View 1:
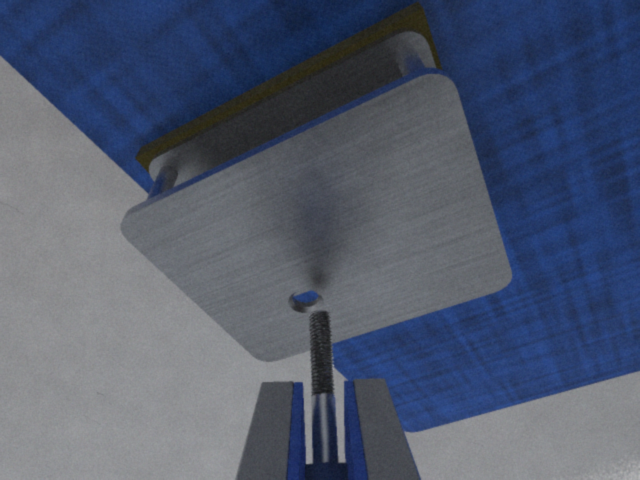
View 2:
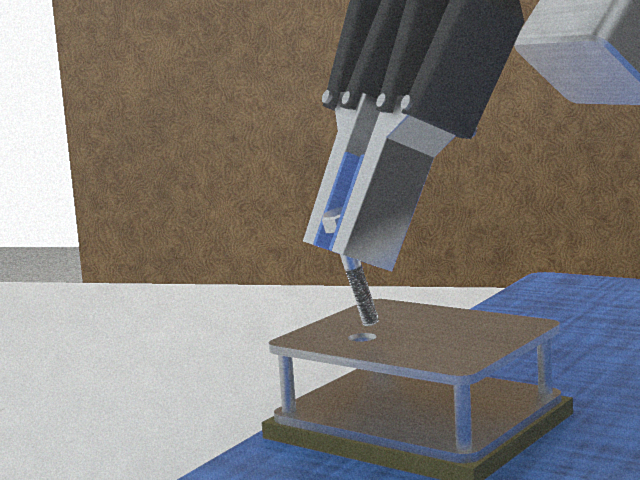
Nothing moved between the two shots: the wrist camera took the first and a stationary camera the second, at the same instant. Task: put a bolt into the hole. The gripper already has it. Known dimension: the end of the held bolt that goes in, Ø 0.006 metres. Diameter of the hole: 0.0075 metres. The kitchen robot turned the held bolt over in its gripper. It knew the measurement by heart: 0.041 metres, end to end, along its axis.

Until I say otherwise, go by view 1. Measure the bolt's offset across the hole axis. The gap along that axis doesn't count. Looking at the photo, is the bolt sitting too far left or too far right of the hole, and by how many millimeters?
Too far right, 3.8 mm
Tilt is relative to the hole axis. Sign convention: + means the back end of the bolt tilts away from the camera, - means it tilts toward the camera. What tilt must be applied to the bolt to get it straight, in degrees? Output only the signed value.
-16
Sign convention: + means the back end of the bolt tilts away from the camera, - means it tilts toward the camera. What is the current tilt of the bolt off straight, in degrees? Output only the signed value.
+16
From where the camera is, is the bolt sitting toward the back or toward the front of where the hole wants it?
front
